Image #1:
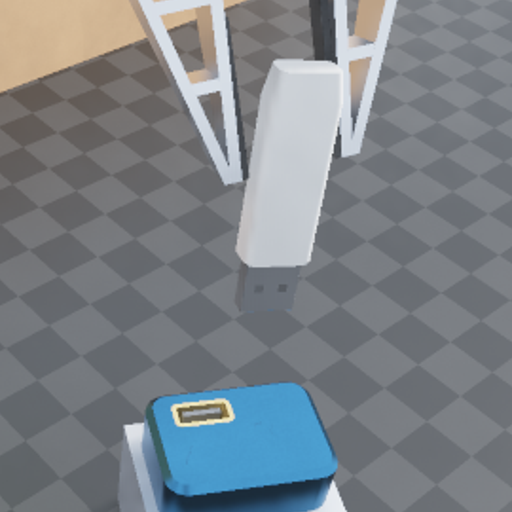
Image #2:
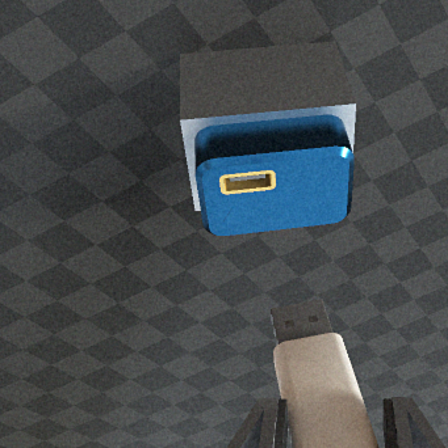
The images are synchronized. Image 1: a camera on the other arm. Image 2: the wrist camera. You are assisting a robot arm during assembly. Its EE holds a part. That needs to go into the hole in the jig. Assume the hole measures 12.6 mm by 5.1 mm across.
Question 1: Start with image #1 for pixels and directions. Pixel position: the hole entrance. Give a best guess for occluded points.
(202, 412)

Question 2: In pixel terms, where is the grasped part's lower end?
(263, 305)

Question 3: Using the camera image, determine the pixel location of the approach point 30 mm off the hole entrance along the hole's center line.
(218, 326)

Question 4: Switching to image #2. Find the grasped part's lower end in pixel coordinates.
(296, 310)

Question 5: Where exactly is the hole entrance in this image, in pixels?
(248, 182)

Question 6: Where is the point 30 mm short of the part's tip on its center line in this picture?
(327, 422)

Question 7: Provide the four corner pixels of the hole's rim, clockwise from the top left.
(223, 178), (270, 173), (271, 186), (225, 191)

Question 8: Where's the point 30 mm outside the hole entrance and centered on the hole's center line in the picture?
(258, 272)

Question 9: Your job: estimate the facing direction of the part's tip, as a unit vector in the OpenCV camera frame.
[-0.22, -0.46, 0.86]

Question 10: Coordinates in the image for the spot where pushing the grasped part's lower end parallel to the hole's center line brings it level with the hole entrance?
(277, 189)

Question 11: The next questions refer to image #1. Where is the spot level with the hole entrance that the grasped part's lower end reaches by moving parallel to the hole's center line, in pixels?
(237, 421)

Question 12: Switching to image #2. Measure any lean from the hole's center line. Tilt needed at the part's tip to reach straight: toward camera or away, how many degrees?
Toward, 11°

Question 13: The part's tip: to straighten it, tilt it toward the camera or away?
Toward, by 11°.

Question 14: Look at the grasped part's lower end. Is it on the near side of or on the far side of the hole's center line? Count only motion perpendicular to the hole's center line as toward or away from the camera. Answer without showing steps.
Far side

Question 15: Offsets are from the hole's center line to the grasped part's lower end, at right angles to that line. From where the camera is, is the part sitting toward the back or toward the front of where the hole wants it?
back

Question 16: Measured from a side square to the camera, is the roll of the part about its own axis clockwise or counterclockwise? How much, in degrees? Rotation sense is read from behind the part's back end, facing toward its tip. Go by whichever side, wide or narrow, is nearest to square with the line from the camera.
Clockwise, 9 degrees

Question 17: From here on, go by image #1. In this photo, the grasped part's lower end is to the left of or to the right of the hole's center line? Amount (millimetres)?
Right, 9 mm
